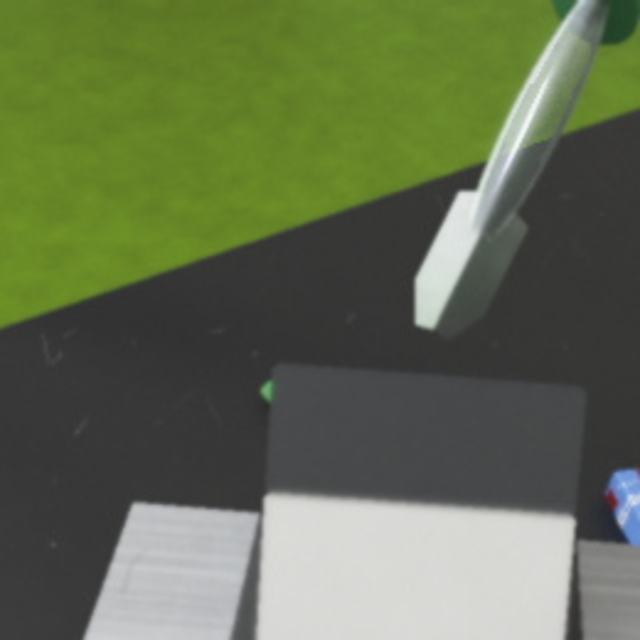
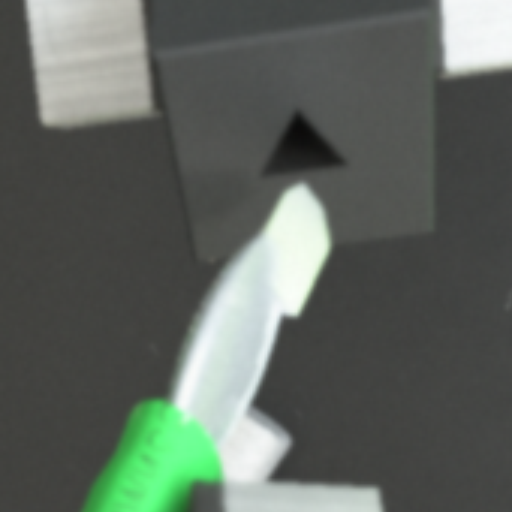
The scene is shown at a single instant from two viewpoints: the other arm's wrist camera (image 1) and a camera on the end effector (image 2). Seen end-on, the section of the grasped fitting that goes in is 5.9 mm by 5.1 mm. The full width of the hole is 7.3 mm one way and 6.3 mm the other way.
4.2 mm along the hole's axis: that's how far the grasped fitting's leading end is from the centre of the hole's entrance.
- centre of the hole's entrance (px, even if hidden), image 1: [427, 385]
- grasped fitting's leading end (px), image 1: [432, 331]
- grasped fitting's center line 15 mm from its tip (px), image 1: [524, 148]
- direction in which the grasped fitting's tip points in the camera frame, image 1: [-0.45, 0.89, 0.10]
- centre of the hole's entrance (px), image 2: [301, 151]
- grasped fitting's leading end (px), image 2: [304, 198]
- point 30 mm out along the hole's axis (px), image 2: [324, 447]
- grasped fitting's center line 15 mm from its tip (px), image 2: [234, 337]
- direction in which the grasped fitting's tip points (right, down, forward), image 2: [0.42, -0.79, 0.45]
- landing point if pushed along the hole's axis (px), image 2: [302, 163]
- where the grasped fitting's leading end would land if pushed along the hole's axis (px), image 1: [428, 386]

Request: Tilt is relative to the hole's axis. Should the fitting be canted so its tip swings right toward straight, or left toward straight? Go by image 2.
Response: Left

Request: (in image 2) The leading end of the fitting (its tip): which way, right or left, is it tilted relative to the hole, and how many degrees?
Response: Right, 23°

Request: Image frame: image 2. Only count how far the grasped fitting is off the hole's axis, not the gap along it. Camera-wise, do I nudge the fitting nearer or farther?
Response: nearer

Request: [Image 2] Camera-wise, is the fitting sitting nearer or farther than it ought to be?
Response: farther

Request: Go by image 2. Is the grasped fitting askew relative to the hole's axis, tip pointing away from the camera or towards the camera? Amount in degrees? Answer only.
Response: 1° towards
